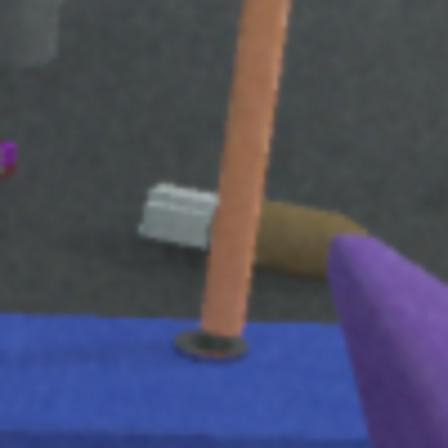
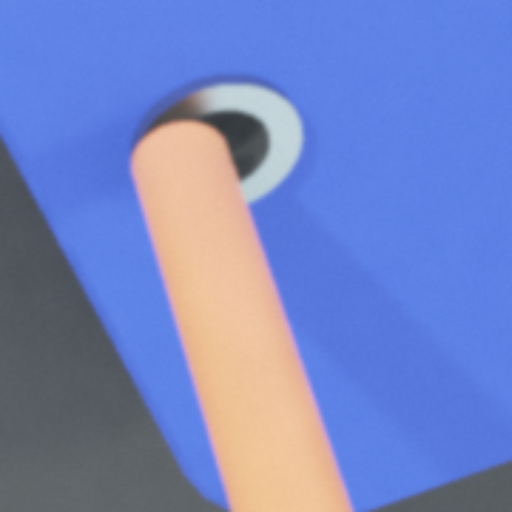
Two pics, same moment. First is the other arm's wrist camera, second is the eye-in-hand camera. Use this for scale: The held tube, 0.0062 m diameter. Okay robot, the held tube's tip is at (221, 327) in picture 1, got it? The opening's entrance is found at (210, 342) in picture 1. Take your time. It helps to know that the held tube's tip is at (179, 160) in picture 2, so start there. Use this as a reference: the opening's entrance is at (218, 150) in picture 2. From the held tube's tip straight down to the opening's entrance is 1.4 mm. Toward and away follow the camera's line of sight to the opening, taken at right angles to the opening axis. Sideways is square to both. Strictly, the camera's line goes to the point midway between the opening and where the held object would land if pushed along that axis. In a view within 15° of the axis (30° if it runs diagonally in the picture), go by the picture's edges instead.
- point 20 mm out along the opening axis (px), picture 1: (223, 211)
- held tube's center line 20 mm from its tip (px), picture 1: (239, 196)
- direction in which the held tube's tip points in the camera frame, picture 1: [-0.10, 0.95, 0.29]
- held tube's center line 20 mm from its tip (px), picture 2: (242, 358)
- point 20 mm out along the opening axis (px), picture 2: (298, 352)
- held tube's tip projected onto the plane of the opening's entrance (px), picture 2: (174, 147)
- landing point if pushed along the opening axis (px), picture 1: (220, 336)

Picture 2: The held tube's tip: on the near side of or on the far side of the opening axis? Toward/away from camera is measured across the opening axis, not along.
near side

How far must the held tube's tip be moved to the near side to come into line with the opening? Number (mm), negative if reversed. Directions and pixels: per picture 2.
-2

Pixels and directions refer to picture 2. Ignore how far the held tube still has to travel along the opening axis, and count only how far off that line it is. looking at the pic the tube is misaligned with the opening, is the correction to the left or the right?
to the right

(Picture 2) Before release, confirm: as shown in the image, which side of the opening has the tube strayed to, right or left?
Left

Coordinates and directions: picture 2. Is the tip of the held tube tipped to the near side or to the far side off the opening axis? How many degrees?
2° to the far side

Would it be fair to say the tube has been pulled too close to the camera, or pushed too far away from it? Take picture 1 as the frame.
pushed

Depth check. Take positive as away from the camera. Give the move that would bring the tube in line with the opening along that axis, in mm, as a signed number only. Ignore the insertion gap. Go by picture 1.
-3
